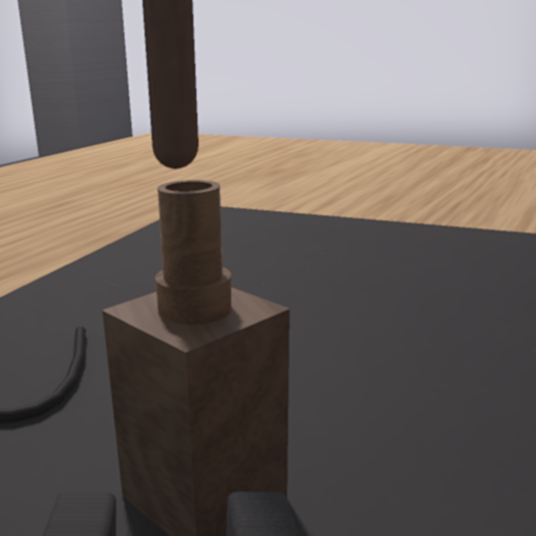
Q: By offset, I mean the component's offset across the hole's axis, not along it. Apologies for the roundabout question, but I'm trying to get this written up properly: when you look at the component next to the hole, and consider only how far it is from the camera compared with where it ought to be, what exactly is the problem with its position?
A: It's too close to the camera
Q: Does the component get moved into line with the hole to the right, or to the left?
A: right
